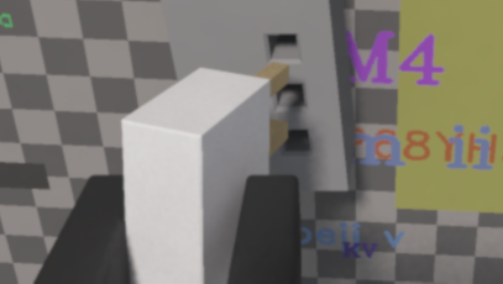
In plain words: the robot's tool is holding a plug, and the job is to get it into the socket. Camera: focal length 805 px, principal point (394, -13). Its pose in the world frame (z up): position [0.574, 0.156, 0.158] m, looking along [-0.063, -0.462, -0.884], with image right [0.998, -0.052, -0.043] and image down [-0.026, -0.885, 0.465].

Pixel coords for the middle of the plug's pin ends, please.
(279, 128)
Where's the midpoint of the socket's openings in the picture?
(289, 97)
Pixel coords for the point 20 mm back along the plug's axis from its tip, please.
(231, 175)
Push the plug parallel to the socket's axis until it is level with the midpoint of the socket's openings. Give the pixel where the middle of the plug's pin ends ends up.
(288, 93)
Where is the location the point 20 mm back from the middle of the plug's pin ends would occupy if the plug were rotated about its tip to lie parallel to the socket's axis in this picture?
(259, 199)
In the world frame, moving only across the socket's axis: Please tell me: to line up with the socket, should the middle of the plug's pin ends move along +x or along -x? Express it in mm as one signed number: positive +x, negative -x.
0.0
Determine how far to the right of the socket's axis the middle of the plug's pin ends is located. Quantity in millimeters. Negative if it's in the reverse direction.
-0.3
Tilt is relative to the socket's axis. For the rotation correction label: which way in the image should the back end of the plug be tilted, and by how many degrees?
Right, 17°
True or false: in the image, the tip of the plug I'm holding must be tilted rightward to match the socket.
False
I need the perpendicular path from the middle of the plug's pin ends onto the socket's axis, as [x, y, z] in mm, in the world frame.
[0.0, -0.9, 0.0]
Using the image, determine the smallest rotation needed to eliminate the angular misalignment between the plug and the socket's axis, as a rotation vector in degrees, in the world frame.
[13, 14, 0]
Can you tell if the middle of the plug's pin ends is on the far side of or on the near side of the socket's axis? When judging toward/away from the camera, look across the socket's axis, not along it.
near side
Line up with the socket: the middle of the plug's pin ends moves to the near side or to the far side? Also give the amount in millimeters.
far side, 0.8 mm
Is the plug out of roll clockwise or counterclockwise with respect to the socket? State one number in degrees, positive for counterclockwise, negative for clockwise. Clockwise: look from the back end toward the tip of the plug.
-4
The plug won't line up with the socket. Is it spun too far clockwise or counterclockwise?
It's spun 4° too far clockwise.
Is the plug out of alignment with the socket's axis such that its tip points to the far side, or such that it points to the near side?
far side
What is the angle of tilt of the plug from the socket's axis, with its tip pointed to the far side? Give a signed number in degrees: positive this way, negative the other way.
8
